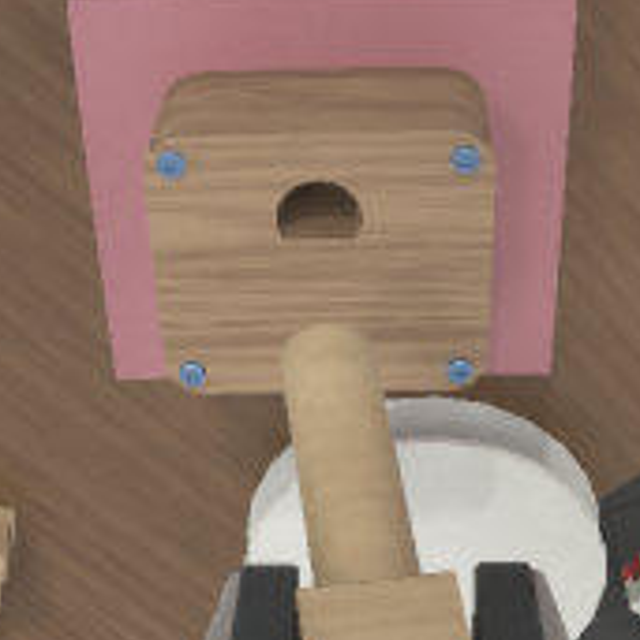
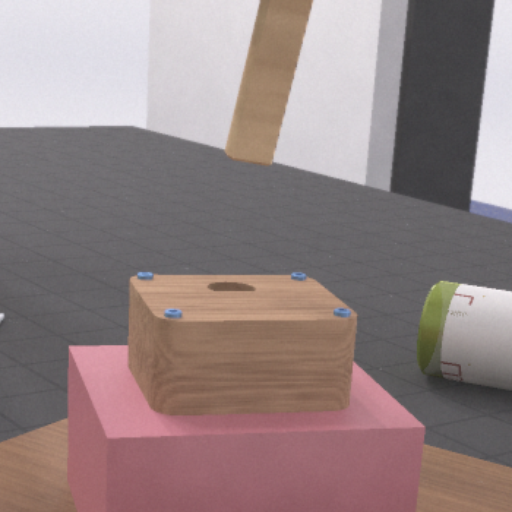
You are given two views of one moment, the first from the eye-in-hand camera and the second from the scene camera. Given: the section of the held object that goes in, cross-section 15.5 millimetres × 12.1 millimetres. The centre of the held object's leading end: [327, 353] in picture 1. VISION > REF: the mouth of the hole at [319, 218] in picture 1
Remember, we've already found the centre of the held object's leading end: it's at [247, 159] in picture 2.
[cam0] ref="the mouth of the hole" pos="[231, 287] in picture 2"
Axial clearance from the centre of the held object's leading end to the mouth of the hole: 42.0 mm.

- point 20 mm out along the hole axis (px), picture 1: [315, 273]
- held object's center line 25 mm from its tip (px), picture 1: [347, 466]
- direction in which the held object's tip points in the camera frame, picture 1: [-0.15, -0.82, 0.55]
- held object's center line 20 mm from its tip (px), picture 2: [263, 97]
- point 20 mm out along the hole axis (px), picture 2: [234, 227]
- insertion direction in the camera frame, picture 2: [-0.07, 0.94, 0.35]
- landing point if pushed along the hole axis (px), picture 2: [240, 289]
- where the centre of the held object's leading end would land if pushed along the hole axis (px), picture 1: [333, 227]

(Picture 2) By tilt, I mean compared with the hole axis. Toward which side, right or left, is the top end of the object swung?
right

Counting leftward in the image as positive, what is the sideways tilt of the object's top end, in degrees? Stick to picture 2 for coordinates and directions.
-10.3°

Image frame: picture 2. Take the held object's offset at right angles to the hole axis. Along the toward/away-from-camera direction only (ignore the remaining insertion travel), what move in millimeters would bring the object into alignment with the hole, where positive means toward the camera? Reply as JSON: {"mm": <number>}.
{"mm": -1.3}

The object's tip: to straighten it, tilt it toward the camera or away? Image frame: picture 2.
Toward, by 7.6°.

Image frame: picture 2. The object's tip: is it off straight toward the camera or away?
Away, by 7.6°.

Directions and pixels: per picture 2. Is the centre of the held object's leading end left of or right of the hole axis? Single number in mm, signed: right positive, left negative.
2.9

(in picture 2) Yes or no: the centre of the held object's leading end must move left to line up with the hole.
yes
